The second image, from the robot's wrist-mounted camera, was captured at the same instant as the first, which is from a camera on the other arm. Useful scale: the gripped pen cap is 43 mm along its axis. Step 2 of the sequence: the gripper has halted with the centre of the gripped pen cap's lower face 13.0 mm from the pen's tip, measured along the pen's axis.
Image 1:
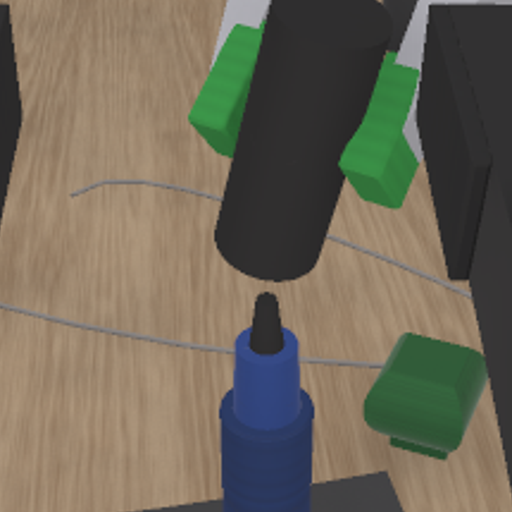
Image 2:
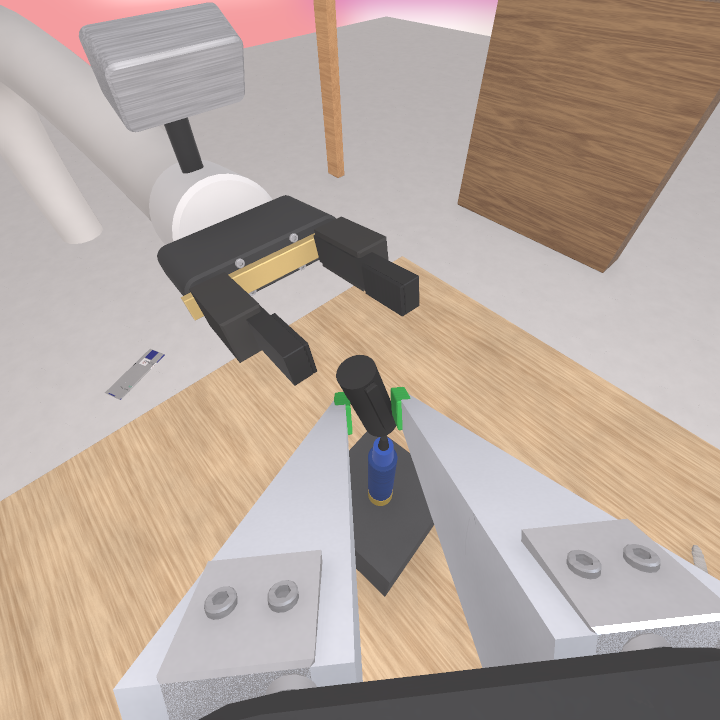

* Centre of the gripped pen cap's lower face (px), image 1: [266, 243]
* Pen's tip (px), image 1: [266, 298]
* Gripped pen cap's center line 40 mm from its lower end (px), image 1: [327, 29]
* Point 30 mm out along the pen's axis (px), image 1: [266, 138]
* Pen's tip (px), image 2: [384, 437]
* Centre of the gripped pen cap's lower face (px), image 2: [380, 421]
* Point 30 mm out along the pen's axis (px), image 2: [386, 407]
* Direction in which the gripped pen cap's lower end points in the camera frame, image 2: [0.28, 0.59, 0.76]
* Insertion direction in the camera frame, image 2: [0.02, 0.61, 0.79]
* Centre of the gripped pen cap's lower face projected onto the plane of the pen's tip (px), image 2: [380, 433]
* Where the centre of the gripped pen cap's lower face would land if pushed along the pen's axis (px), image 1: [267, 310]
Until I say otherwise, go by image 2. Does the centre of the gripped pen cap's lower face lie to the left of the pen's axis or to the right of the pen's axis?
Left
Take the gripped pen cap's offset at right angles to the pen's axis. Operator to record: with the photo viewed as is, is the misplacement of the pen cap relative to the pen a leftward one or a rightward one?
Leftward
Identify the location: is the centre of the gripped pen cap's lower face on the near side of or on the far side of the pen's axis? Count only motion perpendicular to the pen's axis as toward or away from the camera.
Far side
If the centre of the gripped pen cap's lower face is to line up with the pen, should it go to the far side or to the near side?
Near side
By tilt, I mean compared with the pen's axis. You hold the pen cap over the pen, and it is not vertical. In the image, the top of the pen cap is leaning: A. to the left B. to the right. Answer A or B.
A
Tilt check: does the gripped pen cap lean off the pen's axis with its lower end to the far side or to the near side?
Far side
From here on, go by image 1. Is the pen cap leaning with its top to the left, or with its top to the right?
Top to the right
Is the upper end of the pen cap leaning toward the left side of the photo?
No
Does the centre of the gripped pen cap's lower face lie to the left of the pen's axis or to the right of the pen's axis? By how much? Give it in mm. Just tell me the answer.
Right, 0.1 mm
